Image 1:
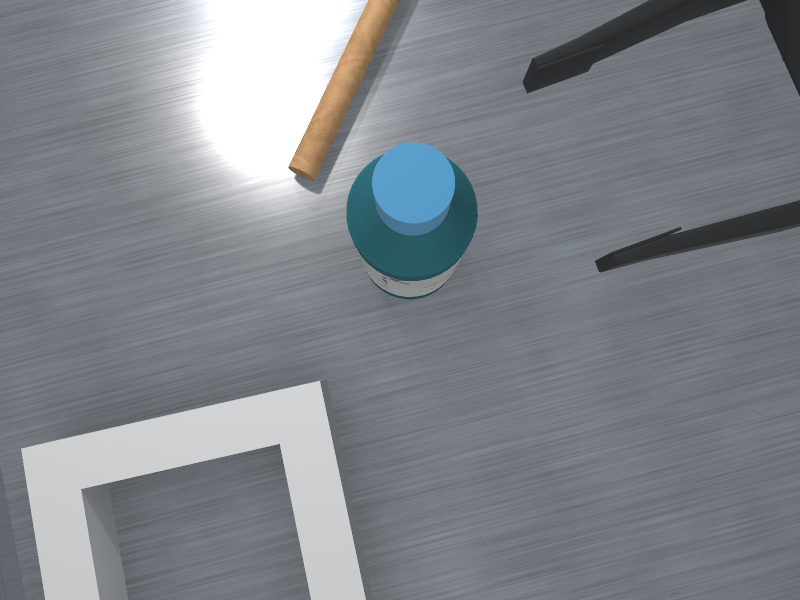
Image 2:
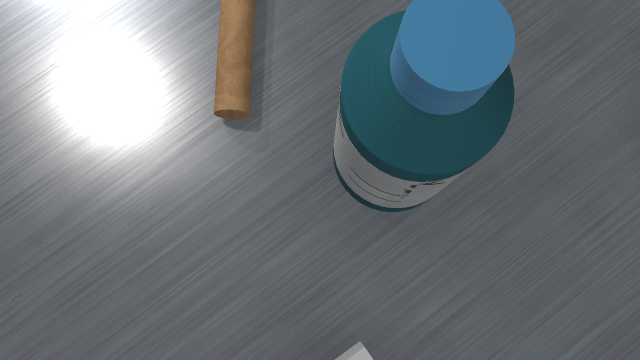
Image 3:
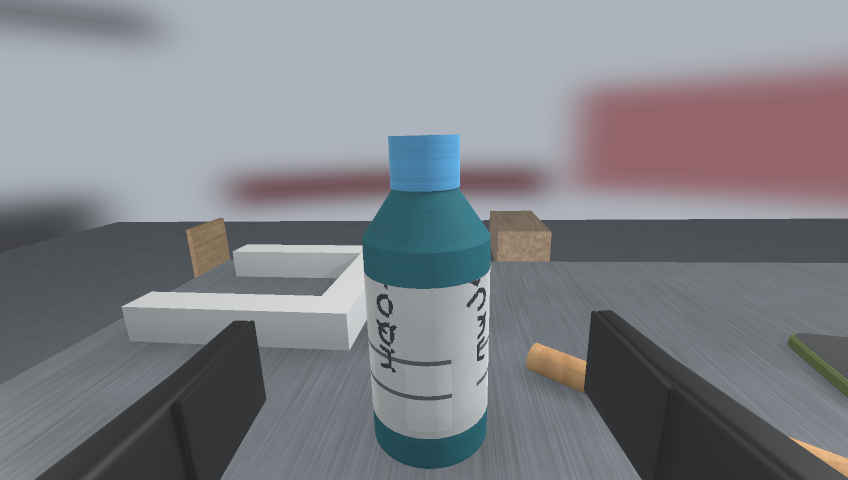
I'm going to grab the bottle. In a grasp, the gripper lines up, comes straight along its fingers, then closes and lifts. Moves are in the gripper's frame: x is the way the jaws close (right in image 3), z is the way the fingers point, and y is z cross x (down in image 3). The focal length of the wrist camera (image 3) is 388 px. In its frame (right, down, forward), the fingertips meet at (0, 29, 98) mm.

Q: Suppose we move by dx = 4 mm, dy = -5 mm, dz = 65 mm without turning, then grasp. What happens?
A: It's held firmly, and lifts cleanly.

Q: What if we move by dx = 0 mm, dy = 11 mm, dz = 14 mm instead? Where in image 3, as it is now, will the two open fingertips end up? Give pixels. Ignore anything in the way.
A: (284, 368) and (564, 360)

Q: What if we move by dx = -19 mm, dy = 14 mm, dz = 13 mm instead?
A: (219, 380) and (498, 372)

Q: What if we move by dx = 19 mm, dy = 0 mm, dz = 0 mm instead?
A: (336, 358) and (661, 349)

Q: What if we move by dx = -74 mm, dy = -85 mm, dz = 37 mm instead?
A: (10, 29) and (299, 22)

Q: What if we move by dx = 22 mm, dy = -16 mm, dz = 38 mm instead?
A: (364, 253) and (609, 246)
